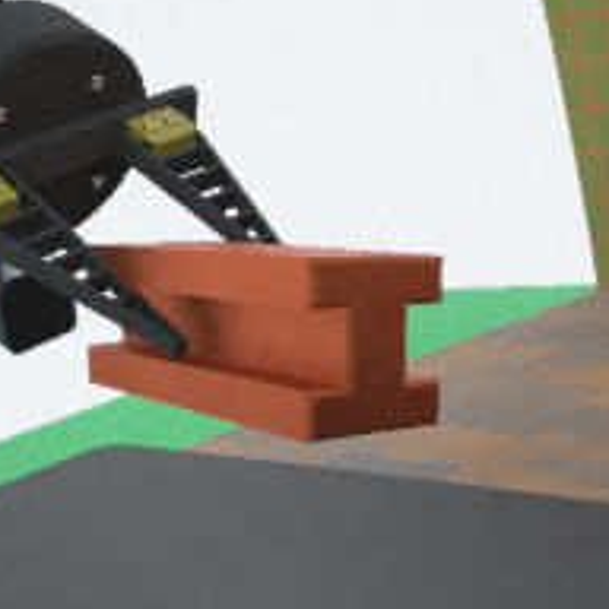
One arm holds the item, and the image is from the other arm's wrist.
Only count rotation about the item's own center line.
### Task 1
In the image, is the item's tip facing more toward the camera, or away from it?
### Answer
Toward

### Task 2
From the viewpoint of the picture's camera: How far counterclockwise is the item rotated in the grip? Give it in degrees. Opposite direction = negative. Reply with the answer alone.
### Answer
-18.2

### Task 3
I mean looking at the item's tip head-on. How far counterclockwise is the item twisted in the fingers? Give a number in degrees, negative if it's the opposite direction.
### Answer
-18.2

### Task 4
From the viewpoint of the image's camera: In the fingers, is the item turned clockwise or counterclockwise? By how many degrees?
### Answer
Clockwise, 18.2°

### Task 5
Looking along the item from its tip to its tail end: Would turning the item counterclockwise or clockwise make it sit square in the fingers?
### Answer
Counterclockwise
